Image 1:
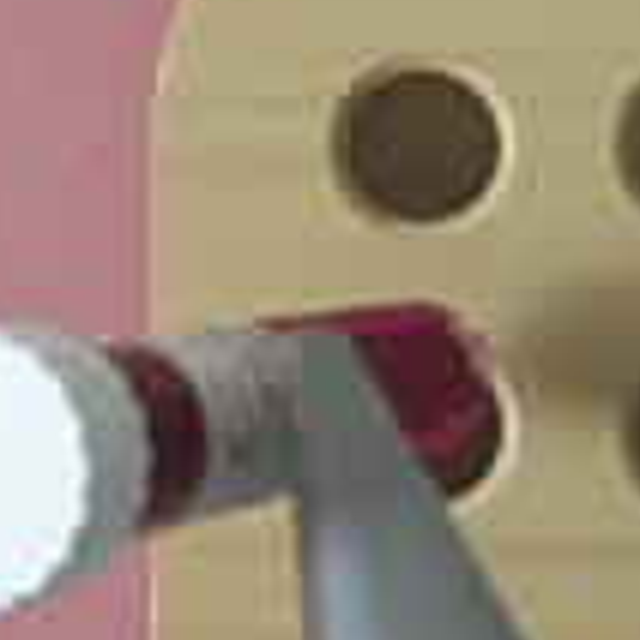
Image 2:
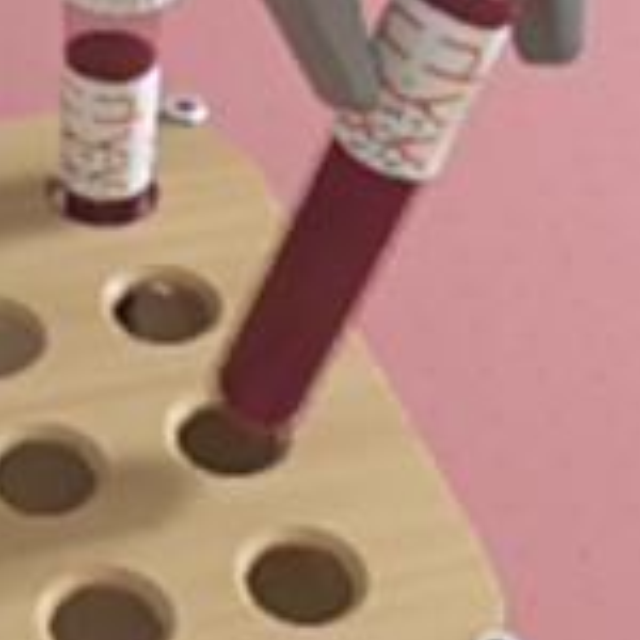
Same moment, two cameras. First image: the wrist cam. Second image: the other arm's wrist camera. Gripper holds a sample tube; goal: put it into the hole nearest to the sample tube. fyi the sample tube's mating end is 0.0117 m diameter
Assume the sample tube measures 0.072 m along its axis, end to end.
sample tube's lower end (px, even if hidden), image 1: (421, 376)
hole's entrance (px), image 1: (424, 428)
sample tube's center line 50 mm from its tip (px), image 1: (142, 432)
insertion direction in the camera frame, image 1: [0.13, 0.10, 0.99]
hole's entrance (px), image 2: (228, 431)
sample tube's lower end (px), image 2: (252, 403)
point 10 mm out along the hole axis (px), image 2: (237, 369)
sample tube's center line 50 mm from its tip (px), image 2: (441, 26)
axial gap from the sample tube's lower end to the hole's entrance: 9.1 mm
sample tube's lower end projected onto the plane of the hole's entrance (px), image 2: (243, 460)
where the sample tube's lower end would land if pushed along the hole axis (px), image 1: (423, 369)
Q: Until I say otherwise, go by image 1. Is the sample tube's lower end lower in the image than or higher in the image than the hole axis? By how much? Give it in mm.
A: higher, 4.7 mm
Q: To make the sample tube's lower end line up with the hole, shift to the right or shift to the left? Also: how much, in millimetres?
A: 0.0 mm
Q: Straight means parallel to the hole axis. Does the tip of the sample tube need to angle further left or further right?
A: Further left
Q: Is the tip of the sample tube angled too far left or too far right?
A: Too far right
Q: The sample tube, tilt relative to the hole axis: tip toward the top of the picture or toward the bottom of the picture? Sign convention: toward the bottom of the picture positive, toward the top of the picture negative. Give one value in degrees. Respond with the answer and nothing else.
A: -1
